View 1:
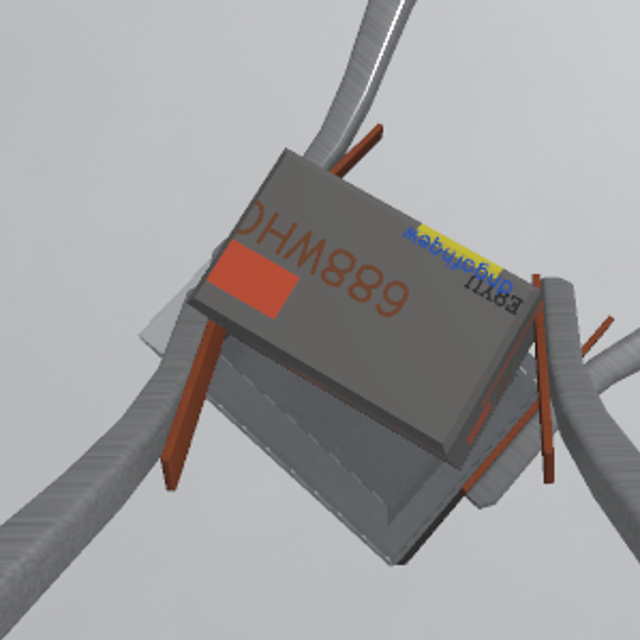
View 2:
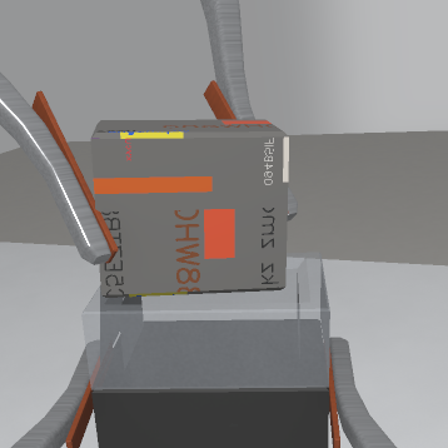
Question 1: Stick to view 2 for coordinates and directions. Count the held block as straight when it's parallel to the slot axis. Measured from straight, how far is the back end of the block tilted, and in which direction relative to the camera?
2°, away from the camera

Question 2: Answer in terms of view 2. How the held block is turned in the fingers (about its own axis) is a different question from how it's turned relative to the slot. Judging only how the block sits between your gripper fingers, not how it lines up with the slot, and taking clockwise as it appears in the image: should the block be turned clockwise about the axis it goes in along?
No

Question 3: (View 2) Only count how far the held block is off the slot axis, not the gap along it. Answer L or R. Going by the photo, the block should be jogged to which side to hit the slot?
R

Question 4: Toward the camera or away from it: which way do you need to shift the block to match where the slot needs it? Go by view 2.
Away

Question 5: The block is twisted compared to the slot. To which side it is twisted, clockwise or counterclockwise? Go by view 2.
Counterclockwise

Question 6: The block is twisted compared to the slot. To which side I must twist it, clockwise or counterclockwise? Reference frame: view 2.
Clockwise

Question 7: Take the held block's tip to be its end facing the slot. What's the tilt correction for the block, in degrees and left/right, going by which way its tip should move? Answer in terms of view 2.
2° right

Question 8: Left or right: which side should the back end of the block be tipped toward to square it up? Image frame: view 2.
Left
